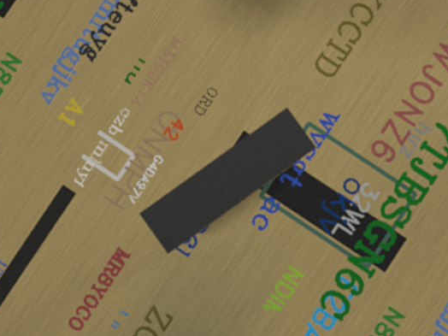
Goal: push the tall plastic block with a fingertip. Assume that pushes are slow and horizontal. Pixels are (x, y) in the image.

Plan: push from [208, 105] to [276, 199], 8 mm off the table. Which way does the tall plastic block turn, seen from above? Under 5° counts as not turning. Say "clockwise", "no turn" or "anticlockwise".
clockwise
